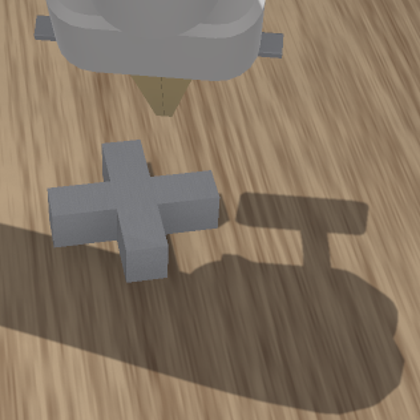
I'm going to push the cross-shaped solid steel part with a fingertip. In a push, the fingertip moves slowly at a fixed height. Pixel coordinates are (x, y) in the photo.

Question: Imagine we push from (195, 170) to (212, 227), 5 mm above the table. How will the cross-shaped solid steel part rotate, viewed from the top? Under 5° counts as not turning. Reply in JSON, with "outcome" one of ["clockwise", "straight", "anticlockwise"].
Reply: {"outcome": "clockwise"}
